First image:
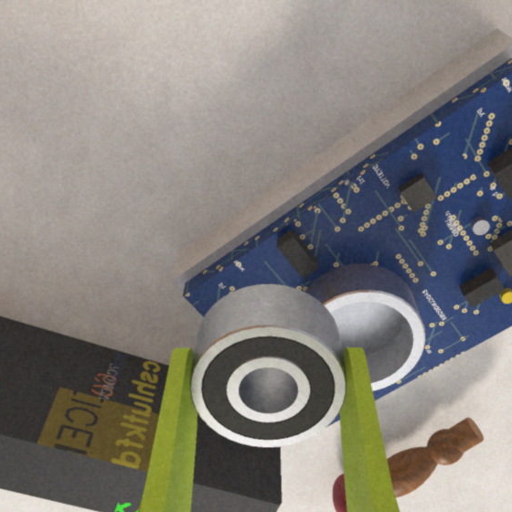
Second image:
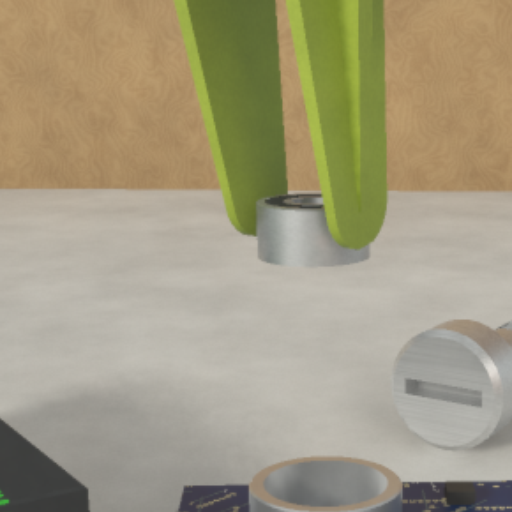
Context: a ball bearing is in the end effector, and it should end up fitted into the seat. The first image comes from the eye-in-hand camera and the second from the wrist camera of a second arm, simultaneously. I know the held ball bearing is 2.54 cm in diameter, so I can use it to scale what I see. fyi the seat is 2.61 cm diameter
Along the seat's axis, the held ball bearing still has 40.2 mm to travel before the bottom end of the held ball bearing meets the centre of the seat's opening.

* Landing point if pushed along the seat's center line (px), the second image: [316, 423]
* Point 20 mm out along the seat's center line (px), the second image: [324, 391]

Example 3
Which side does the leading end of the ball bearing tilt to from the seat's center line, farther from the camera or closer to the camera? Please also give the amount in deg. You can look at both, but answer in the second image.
Closer, 1°
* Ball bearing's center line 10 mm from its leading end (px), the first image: [268, 381]

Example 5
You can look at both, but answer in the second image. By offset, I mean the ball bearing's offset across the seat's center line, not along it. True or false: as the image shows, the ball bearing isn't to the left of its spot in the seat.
False

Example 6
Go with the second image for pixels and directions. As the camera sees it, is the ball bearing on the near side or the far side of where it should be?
the far side
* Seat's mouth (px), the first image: [362, 345]
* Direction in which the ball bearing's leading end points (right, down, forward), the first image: [-0.01, -0.56, 0.83]
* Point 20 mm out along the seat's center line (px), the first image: [372, 396]
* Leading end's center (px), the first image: [268, 346]

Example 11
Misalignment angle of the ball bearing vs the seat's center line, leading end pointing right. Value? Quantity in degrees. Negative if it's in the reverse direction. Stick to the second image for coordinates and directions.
0

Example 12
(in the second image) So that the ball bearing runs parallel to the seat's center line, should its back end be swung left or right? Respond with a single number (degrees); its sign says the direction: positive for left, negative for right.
0
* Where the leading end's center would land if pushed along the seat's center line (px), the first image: [267, 242]
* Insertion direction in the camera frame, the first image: [-0.02, -0.57, 0.82]
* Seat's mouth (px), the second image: [325, 482]
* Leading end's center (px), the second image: [314, 256]
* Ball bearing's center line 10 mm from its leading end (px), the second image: [313, 211]
